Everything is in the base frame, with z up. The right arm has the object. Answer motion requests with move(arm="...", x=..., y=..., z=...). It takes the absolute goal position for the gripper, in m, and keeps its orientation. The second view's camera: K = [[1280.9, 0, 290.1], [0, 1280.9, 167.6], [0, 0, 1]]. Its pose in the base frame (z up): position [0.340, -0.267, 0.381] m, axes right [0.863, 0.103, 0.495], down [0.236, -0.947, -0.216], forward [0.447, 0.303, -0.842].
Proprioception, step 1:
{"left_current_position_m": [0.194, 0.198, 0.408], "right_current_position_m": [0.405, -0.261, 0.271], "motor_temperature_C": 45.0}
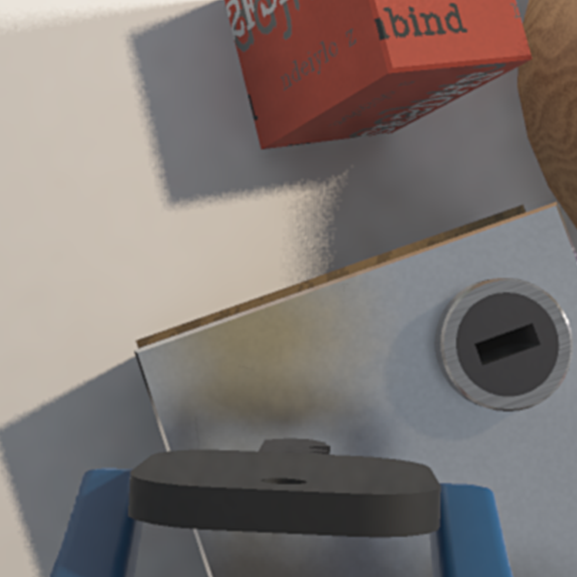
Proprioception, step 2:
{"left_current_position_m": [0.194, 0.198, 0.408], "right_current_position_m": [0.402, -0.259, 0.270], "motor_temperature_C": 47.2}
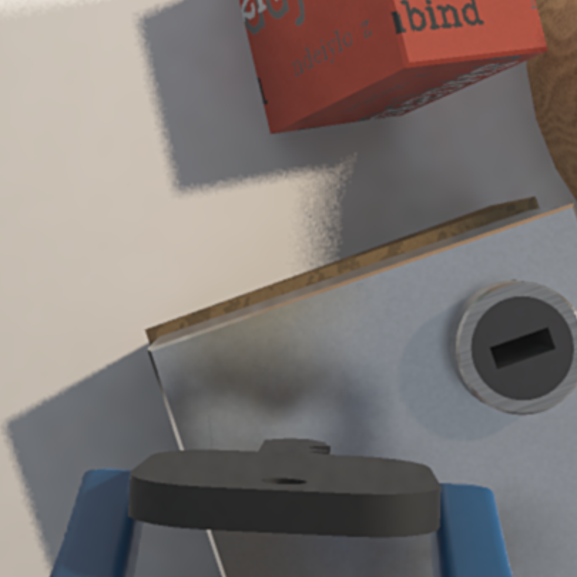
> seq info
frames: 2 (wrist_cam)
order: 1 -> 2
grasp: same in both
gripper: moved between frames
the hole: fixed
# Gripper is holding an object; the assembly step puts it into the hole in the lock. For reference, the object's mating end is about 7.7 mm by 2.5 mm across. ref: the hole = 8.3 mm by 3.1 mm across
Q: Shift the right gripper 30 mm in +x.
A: move(arm="right", x=0.432, y=-0.259, z=0.270)
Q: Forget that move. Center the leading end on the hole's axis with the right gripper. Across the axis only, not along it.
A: move(arm="right", x=0.427, y=-0.245, z=0.286)
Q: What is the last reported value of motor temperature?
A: 47.2 C
